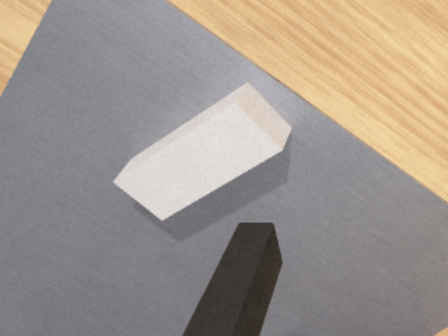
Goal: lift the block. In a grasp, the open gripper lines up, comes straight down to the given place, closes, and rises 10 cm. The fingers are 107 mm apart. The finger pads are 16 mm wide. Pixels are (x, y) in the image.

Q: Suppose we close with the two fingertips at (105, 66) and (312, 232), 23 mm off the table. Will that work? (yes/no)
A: no
